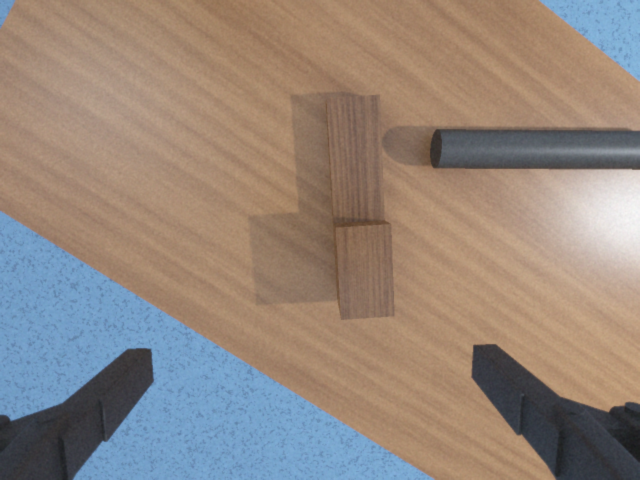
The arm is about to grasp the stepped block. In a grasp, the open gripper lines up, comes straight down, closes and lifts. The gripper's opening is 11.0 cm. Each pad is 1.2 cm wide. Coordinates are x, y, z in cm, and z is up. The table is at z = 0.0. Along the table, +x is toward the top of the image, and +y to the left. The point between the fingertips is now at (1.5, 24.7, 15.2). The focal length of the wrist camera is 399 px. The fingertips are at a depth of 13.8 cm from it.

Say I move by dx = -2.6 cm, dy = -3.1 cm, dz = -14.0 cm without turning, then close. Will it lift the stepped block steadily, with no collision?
Yes

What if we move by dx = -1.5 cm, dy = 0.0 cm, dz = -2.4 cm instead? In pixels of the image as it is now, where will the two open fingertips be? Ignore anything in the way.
(178, 372) and (446, 369)

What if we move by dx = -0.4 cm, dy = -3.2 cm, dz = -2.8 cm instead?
(257, 342) and (519, 339)

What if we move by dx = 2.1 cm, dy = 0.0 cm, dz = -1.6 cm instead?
(165, 291) and (458, 288)
